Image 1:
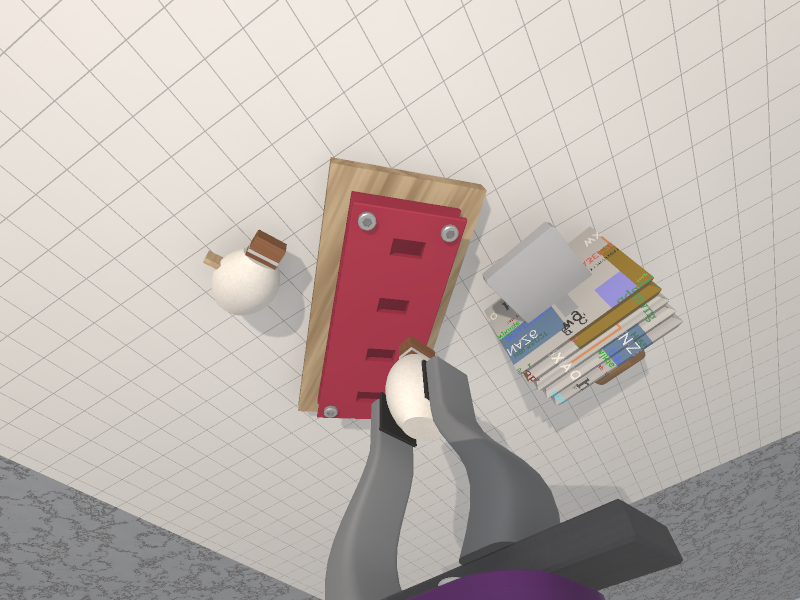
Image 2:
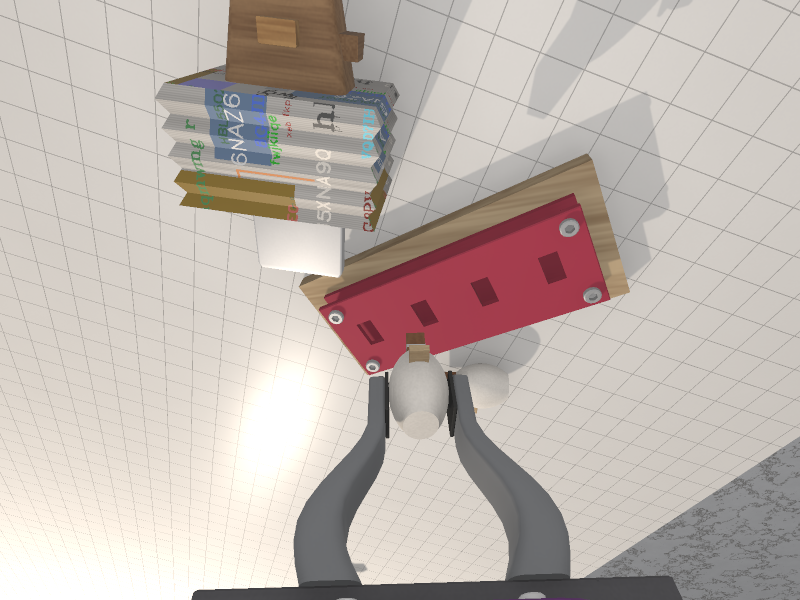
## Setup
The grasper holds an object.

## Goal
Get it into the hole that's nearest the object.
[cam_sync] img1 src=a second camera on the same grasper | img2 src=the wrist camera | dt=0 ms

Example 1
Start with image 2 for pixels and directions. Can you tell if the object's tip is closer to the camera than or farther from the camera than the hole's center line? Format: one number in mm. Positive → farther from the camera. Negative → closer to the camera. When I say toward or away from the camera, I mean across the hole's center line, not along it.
-4.7
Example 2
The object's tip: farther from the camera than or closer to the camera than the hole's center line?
Closer
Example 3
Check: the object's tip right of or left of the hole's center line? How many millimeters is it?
Left, 2.4 mm
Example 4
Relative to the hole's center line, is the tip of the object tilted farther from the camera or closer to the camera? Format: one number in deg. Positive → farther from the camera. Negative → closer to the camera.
-2
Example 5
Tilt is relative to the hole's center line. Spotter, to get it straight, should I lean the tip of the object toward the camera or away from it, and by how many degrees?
Away from the camera, 2°
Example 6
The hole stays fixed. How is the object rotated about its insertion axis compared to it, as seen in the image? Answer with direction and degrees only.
clockwise 29 degrees
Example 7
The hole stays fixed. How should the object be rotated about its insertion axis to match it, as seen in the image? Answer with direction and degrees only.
counterclockwise 29 degrees
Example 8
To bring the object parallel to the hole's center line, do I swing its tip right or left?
Right
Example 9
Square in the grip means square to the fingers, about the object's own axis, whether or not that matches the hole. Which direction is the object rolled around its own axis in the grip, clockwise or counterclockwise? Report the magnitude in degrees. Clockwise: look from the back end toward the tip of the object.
0°
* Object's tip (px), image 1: (416, 347)
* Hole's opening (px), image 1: (393, 306)
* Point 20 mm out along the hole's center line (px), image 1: (400, 338)
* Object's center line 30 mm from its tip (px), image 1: (422, 420)
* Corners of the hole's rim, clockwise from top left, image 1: (379, 297), (409, 300), (405, 314), (376, 311)
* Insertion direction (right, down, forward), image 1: [-0.15, -0.56, 0.82]
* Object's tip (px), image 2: (414, 344)
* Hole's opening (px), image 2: (424, 313)
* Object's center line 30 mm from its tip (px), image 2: (420, 416)
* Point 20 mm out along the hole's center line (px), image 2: (421, 347)
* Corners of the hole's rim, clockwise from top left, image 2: (410, 305), (425, 299), (438, 321), (423, 327)
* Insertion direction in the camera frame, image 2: [0.11, -0.58, 0.80]
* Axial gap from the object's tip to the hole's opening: 24.0 mm
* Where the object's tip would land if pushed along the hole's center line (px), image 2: (419, 303)
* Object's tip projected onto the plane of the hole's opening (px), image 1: (405, 308)
